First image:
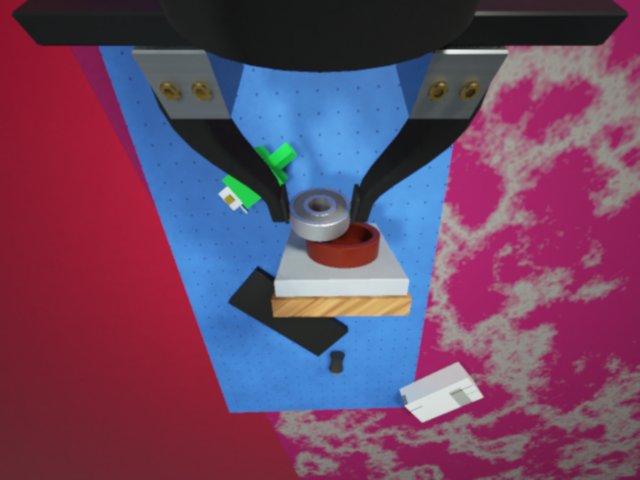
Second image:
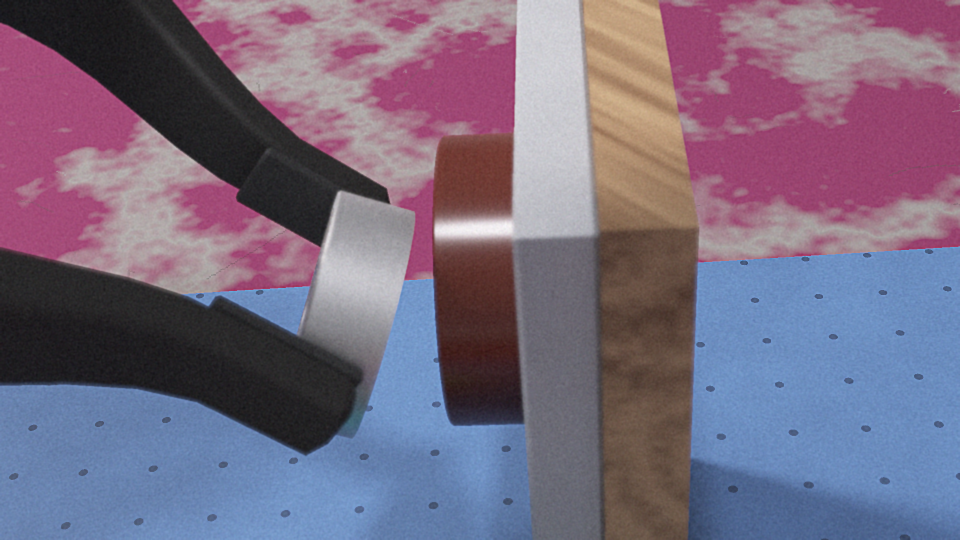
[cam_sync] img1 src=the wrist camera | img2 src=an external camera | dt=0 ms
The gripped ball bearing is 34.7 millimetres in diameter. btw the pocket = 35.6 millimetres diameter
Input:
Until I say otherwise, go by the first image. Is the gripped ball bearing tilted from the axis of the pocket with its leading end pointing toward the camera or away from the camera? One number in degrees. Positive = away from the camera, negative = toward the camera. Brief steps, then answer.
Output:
Leading end at (320, 220)
10 mm back along its center line: (320, 206)
If it were straight, that would be at (319, 203)
The difference has a component of 1.8 px toward the camera
At about 0.51 px/mm, that's 1.8 / 0.51 = 3.5 mm
Its back end leans asin(3.5 / 10) = 20° that way, so its leading end points away from the camera
Final answer: 20

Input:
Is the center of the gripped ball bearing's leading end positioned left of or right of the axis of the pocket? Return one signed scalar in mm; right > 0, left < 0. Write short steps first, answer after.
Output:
Leading end at (320, 220), pocket at (342, 231)
Gap along the axis ≈ 8.9 mm
Pushed straight in, it lands at (320, 233)
Its miss has a component of 22.4 px left
Scale that way ≈ 1.64 px/mm
Offset = 22.4 / 1.64 = 13.7 mm
Final answer: -13.7

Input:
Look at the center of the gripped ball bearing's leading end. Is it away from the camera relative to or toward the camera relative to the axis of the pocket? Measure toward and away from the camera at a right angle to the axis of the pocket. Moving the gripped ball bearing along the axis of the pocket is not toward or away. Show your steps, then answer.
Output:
The first image: leading end at (320, 220), pocket at (342, 231)
The second image: leading end at (382, 324), pocket at (448, 280)
Let g be the gap along the axis, d the offset away from the first image's camera, and s the offset to the right in the first image
s ≈ -13.7 mm
In the first image it looks 6.6 mm out along the axis: 0.92 g + 0.39 d + 0.02 s = 6.6
In the second image it looks 6.1 mm across the axis (down is positive): 0.77 d - 0.63 s = 6.1
Solving: g = 8.9 mm, d = -3.3 mm
Final answer: Toward
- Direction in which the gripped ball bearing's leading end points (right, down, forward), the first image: [0.00, 0.69, 0.72]
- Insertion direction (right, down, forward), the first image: [0.02, 0.91, 0.42]
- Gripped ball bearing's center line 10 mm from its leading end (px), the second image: (316, 306)
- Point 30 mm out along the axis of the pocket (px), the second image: (260, 287)
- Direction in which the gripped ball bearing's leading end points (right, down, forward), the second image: [0.95, 0.27, 0.14]
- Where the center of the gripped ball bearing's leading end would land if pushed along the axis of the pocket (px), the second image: (441, 322)

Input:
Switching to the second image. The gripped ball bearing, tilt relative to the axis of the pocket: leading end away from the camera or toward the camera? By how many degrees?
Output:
Away, 13 degrees

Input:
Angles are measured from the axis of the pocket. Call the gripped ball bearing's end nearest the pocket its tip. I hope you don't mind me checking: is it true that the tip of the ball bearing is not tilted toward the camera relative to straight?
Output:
Yes
